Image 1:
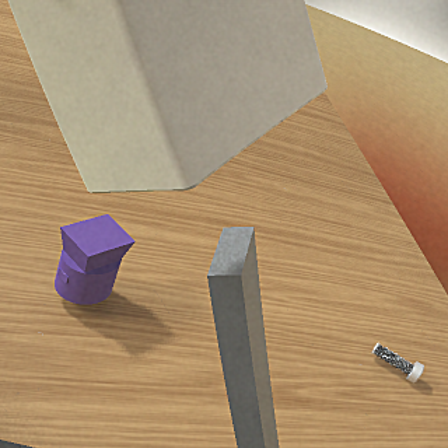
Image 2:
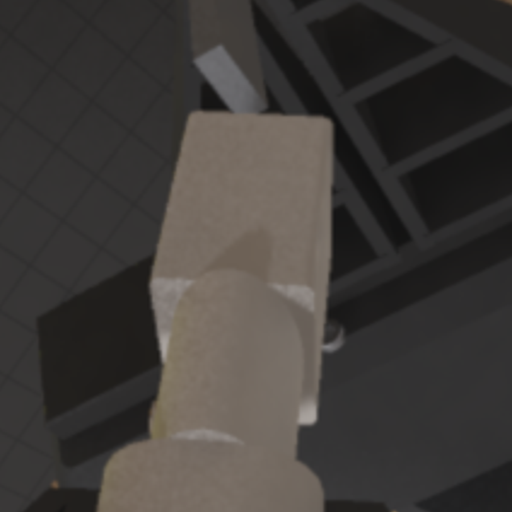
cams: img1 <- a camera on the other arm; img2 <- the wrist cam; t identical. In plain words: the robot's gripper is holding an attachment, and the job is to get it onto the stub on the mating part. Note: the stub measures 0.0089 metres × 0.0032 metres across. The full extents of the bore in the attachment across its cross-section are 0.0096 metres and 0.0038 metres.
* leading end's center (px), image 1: (210, 136)
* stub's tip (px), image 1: (231, 249)
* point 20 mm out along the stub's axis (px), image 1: (212, 42)
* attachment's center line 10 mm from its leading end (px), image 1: (171, 23)
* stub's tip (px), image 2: (231, 84)
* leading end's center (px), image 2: (263, 188)
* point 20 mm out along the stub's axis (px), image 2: (248, 210)
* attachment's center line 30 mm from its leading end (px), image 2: (222, 468)
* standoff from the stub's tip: 13 mm
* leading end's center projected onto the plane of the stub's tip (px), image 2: (251, 109)
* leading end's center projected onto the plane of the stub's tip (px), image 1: (225, 270)

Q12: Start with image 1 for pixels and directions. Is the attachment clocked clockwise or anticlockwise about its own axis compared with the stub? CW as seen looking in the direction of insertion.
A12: clockwise

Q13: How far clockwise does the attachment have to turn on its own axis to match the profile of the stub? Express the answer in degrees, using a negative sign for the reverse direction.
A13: -30

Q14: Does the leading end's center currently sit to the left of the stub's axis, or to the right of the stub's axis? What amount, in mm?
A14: left, 1 mm

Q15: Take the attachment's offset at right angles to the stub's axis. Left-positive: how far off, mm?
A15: 1 mm

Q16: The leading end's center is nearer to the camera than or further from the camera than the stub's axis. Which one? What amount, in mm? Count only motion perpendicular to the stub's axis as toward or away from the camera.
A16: nearer, 4 mm

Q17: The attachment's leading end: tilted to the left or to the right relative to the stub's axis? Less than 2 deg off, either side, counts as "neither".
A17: right

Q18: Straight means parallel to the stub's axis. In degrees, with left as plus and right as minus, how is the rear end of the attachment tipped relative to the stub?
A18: +13°
